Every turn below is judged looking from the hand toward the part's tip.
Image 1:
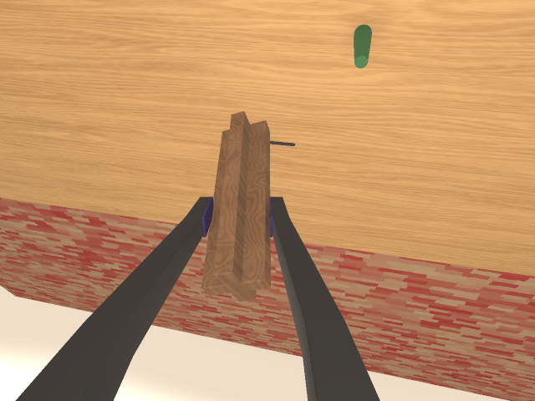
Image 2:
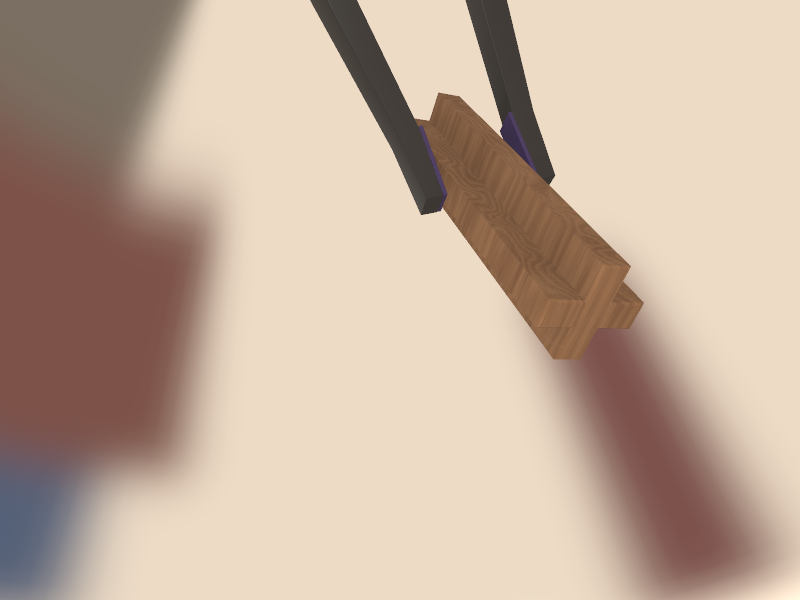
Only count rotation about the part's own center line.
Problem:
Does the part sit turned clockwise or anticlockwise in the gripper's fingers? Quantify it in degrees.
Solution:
Anticlockwise, 17°
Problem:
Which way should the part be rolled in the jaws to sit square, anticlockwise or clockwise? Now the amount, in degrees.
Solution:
Clockwise, 17°
